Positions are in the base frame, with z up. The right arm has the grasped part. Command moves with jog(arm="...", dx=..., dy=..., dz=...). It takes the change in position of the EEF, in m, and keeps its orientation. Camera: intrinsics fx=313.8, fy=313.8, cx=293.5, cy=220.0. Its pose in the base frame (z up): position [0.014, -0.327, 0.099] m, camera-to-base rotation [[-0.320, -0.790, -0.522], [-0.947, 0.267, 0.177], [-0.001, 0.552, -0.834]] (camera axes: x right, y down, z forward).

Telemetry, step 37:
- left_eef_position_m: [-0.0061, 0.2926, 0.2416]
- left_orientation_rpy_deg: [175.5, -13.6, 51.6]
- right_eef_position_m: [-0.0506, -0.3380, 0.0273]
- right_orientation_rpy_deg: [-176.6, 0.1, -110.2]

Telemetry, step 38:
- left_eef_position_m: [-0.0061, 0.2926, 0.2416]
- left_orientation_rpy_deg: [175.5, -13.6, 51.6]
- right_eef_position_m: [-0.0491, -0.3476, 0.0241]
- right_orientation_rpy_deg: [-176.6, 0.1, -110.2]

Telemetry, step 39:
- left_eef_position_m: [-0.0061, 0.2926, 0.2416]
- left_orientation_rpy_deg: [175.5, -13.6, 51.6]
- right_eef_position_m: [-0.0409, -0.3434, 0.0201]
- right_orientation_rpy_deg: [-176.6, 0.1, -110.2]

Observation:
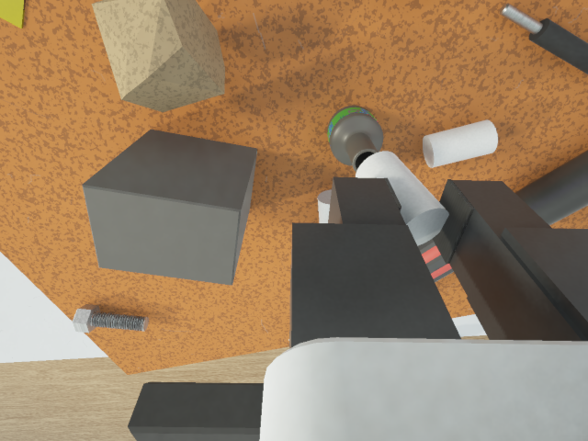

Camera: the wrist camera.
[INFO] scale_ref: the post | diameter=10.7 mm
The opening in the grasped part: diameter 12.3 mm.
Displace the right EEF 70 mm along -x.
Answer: jog(arm="right", dx=-0.0700, dy=0.0000, dz=0.0000)

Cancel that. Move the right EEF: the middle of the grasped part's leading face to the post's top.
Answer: jog(arm="right", dx=-0.0030, dy=0.0010, dz=-0.0137)
